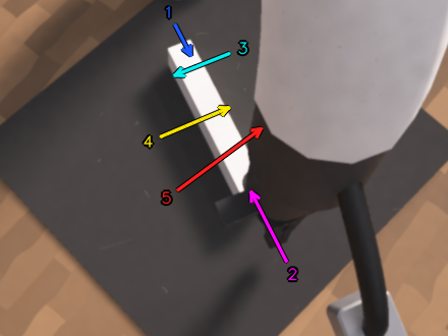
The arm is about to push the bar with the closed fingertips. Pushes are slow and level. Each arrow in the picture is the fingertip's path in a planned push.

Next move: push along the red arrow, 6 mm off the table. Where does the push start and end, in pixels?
From (177, 190) to (261, 128)

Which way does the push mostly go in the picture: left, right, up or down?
right

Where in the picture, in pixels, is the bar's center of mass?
(215, 125)

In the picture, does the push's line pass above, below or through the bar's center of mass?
Below it

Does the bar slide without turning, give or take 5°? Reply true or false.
false
